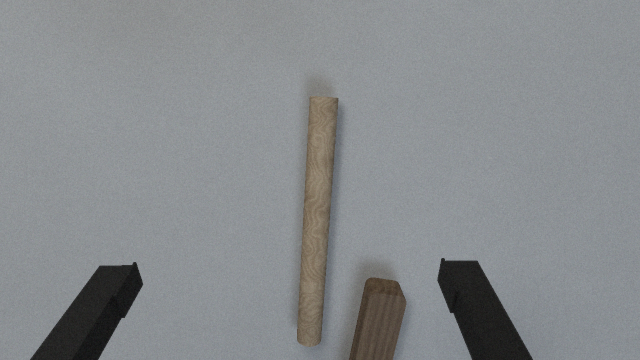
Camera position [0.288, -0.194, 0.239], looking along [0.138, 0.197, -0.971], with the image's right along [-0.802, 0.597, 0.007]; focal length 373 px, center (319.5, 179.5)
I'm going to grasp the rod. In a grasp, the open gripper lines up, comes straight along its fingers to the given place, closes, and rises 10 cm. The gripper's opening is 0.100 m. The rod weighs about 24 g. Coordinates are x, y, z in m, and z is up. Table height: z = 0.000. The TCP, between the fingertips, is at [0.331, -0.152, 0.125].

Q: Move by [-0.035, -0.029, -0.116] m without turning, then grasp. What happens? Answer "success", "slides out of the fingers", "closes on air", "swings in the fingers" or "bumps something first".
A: success

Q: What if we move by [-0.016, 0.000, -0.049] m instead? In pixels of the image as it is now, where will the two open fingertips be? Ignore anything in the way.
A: [216, 201] and [435, 198]

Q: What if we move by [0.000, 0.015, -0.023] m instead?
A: [192, 272] and [440, 268]

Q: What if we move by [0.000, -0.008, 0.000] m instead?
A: [123, 255] and [426, 251]
